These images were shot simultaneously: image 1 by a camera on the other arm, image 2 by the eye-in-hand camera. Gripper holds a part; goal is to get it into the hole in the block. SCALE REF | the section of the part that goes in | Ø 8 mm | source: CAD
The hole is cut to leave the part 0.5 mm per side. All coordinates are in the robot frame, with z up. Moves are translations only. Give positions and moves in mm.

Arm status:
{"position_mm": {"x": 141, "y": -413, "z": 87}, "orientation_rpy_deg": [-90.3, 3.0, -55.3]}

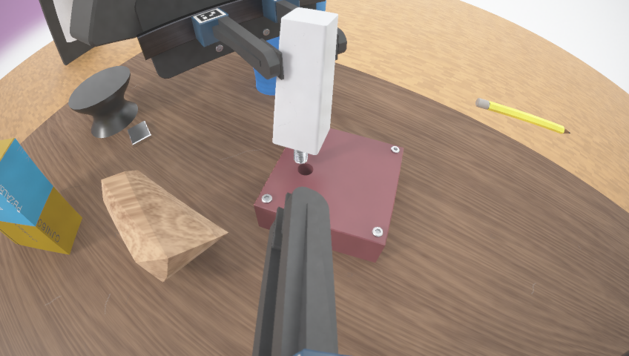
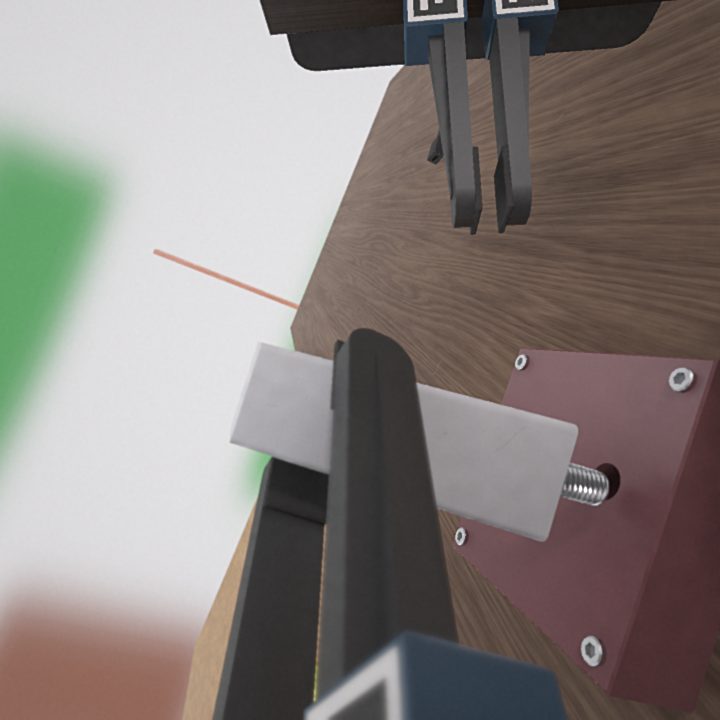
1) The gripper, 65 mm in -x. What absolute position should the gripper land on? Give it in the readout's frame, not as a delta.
{"x": 76, "y": -413, "z": 87}
